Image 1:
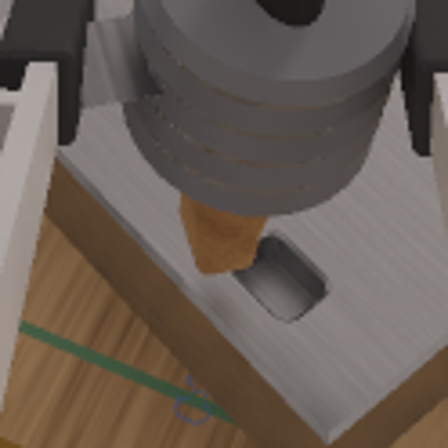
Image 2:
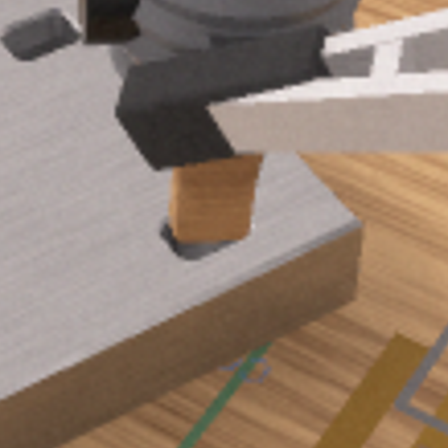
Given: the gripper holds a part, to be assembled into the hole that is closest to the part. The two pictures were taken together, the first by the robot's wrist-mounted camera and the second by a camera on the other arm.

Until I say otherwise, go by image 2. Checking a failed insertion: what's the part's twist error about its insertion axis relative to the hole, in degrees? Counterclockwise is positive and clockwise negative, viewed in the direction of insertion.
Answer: -25°
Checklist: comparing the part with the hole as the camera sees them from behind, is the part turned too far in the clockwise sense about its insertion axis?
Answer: Yes
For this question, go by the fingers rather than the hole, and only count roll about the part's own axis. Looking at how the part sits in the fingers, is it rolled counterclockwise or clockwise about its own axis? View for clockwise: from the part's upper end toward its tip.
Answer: Counterclockwise
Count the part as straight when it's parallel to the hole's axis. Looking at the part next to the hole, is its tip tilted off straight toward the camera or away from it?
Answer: Its tip is tilted off toward the camera.
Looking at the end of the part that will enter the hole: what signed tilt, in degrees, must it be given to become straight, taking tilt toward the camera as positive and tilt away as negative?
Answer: -4°
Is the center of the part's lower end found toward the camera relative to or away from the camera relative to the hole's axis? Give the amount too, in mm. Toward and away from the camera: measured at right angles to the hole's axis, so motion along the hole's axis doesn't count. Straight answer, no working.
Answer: Toward, 7.9 mm
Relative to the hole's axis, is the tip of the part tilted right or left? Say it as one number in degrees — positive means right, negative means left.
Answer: -4
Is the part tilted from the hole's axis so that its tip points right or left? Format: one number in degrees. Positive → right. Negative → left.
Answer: -4
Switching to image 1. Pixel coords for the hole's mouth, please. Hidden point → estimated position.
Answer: (279, 274)
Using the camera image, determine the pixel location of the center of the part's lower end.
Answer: (215, 236)
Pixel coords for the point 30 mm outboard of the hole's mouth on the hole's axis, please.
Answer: (299, 114)
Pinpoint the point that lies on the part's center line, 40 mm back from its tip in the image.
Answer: (268, 17)
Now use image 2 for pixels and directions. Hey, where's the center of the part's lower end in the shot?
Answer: (208, 223)
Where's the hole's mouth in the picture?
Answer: (204, 227)
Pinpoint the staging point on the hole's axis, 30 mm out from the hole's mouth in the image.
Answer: (208, 52)
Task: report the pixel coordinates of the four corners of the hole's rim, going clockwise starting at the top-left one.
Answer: (156, 225), (222, 194), (253, 230), (186, 261)
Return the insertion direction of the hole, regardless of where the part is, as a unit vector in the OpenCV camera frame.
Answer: [0.05, 0.61, 0.79]
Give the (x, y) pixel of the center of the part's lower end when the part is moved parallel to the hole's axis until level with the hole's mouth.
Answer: (207, 275)
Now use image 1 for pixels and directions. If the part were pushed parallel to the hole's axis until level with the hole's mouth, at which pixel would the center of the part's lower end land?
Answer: (211, 284)
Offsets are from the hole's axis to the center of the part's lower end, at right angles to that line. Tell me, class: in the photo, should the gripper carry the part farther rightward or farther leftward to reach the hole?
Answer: It should carry it farther rightward.
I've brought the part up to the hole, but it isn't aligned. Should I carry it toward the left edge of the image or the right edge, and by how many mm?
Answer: The right edge, 7.5 mm
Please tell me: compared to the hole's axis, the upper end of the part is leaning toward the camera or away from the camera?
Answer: Toward
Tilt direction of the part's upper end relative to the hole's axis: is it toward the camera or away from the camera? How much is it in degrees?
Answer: Toward, 3°
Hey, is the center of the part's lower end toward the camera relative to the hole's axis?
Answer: Yes
